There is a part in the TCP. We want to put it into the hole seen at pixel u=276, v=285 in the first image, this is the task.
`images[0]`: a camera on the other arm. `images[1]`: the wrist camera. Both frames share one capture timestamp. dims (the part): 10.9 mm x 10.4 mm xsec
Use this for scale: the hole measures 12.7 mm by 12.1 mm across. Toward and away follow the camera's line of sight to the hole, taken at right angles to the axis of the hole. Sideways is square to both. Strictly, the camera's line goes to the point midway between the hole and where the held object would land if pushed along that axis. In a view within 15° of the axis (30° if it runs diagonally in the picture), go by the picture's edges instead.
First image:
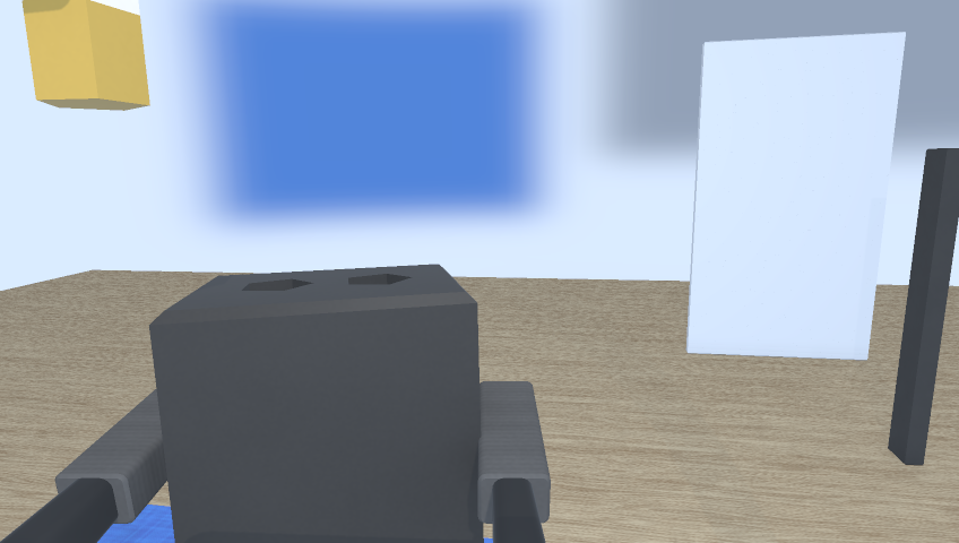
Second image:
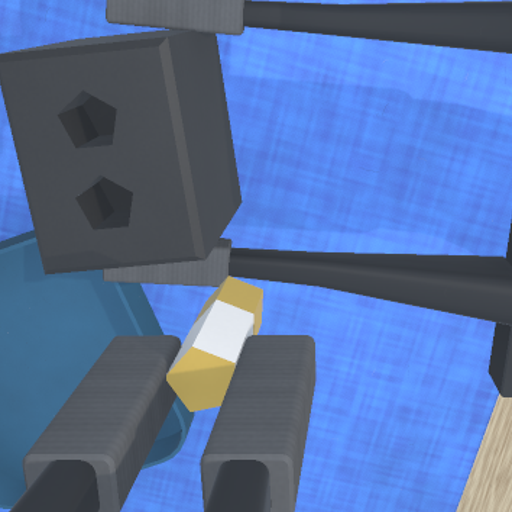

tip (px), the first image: [94, 104]
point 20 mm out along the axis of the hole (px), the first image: [267, 174]
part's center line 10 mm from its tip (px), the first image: [83, 14]
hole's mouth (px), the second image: [106, 204]
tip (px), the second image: [237, 304]
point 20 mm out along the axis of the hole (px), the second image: [68, 235]
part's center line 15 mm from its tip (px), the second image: [219, 343]
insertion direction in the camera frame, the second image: [0.01, -0.27, 0.96]
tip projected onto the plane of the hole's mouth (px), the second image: [261, 250]
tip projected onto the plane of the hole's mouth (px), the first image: [124, 336]
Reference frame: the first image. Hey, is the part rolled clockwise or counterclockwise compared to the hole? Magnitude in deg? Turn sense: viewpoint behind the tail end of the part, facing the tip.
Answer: 7.0° counterclockwise
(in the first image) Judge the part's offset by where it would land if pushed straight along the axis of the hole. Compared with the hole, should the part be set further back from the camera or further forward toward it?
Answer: Further back
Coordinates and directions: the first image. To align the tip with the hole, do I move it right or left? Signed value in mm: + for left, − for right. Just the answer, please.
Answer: -21
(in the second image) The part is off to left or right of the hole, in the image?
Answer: Right
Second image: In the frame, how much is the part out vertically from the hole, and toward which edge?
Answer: 10 mm, toward the bottom edge
